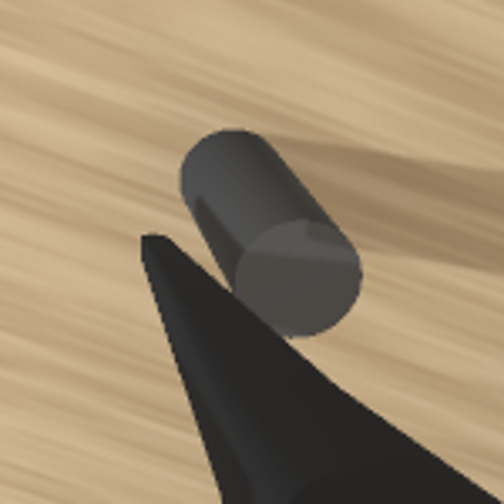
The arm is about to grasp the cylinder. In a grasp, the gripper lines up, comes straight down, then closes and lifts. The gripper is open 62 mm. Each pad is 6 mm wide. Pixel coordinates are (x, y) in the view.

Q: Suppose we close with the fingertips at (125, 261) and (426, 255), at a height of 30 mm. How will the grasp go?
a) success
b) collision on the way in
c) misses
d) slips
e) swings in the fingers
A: a
